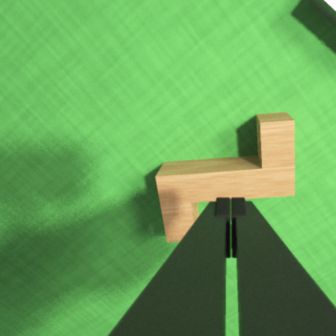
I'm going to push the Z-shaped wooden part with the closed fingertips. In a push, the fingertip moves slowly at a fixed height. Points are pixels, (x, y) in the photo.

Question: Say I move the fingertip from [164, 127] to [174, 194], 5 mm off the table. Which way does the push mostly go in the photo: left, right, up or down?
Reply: down

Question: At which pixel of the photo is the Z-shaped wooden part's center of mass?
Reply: [225, 177]

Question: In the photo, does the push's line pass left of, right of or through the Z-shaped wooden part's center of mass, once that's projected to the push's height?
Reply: Left of it

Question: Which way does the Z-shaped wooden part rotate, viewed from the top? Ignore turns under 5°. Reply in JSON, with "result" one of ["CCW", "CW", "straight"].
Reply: {"result": "CCW"}
